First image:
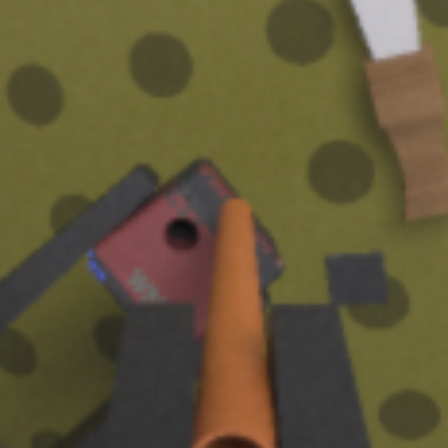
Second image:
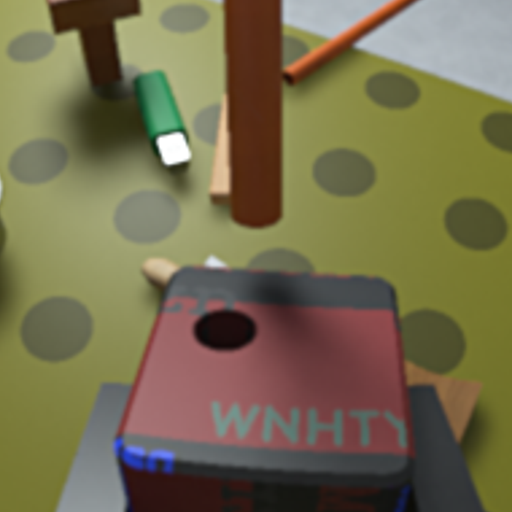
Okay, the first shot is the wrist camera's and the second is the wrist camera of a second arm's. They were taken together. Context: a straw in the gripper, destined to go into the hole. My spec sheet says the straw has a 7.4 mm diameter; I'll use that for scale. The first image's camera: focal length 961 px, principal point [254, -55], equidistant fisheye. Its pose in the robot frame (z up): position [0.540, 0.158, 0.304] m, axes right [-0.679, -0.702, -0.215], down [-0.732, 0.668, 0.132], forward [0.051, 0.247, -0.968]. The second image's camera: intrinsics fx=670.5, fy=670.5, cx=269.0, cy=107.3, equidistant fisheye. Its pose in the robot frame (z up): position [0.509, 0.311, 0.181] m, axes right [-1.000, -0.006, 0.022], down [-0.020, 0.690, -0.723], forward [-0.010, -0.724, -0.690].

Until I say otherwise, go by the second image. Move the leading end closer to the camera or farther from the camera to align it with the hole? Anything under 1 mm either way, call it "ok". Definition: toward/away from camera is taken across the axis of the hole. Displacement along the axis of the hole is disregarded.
Closer
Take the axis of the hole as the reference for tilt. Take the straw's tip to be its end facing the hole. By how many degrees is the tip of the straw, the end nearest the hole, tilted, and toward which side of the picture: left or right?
2° to the right
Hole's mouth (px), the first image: [181, 234]
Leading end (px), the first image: [235, 214]
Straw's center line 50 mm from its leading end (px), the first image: [235, 256]
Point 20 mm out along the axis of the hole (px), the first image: [178, 251]
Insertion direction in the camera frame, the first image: [-0.05, 0.11, 0.99]
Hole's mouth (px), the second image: [225, 329]
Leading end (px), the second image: [256, 214]
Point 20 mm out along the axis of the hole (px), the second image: [222, 198]
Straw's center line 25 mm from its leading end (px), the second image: [253, 42]
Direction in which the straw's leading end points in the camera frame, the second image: [0.01, 0.92, 0.40]
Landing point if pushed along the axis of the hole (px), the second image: [255, 268]
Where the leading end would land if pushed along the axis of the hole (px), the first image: [234, 207]
